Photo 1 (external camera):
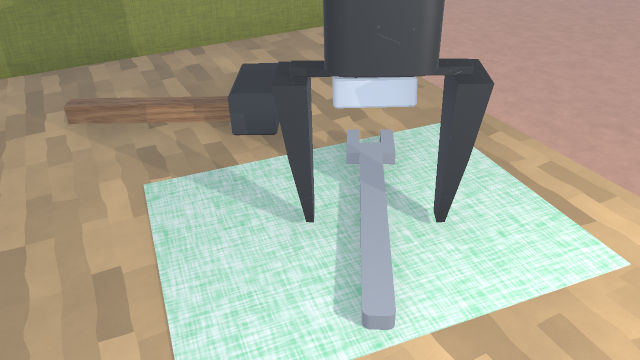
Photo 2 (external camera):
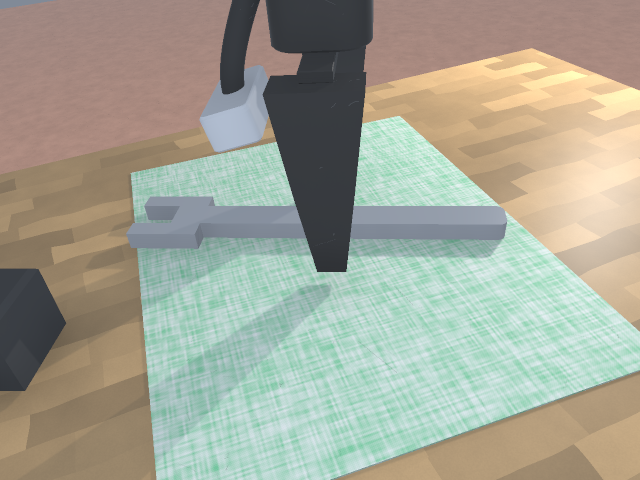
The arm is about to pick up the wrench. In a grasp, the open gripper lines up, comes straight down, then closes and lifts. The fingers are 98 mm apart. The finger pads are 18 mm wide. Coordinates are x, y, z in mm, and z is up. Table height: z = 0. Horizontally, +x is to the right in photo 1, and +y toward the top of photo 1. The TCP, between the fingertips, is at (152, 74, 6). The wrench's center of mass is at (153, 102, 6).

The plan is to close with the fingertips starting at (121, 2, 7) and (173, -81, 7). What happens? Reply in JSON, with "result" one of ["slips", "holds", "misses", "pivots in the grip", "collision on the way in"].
{"result": "slips"}
